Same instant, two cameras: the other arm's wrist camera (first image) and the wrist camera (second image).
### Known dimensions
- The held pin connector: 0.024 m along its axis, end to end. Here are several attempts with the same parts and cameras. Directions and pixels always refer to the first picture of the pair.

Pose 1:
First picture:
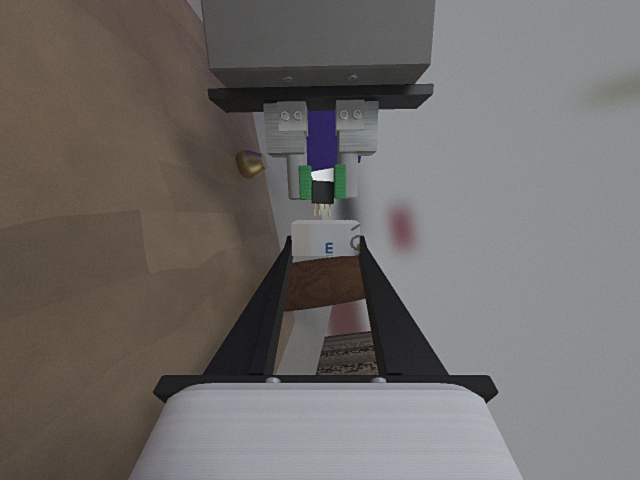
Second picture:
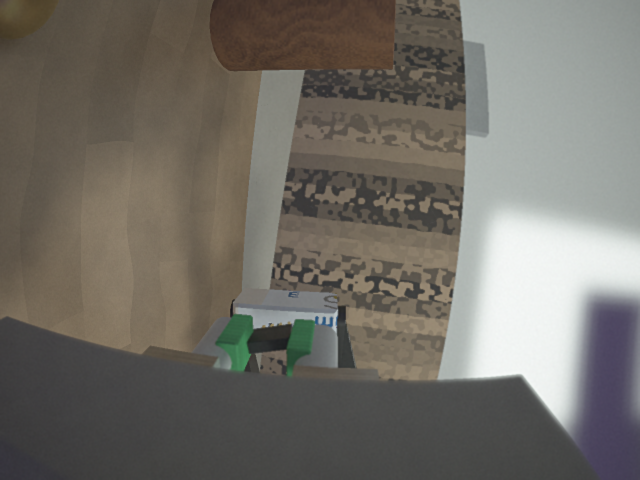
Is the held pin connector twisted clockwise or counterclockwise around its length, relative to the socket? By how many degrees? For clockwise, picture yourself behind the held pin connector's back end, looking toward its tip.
11.7° counterclockwise
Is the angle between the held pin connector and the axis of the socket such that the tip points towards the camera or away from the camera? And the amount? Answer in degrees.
5.2° towards
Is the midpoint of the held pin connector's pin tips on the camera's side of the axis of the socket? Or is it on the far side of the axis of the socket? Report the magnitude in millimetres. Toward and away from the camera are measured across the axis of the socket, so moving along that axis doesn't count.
1.8 mm to the far side
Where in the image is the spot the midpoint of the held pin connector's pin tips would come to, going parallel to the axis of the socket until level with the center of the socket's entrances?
[322, 220]

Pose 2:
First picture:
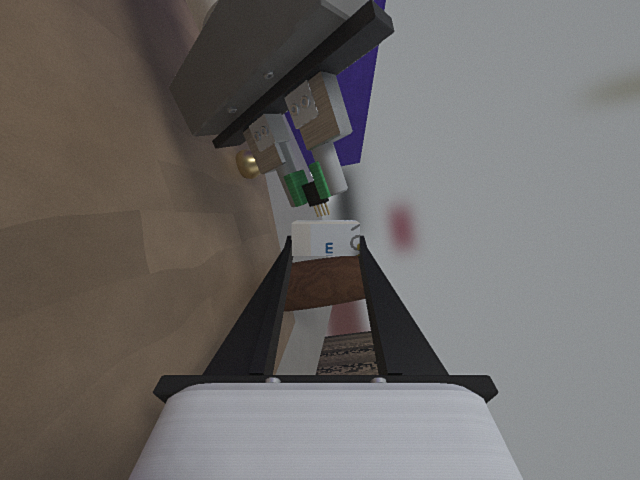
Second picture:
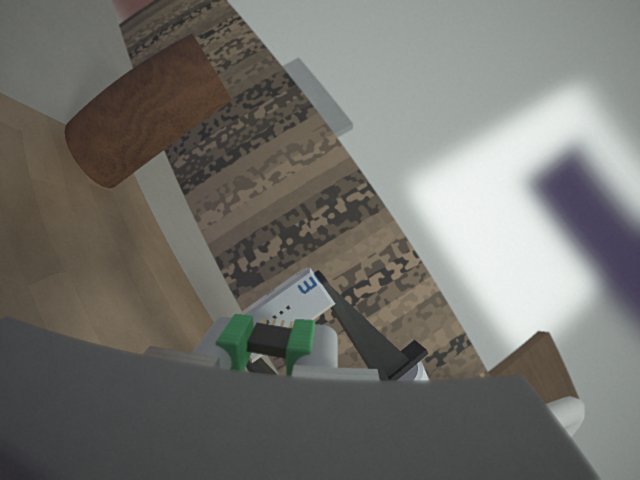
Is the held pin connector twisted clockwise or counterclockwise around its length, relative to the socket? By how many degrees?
41.9° clockwise
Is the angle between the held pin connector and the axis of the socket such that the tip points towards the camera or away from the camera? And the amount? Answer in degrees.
7.3° away
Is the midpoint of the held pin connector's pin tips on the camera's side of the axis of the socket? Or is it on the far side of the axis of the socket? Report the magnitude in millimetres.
1.7 mm to the camera's side
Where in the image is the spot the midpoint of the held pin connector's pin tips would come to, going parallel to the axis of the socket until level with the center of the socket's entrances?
[323, 220]
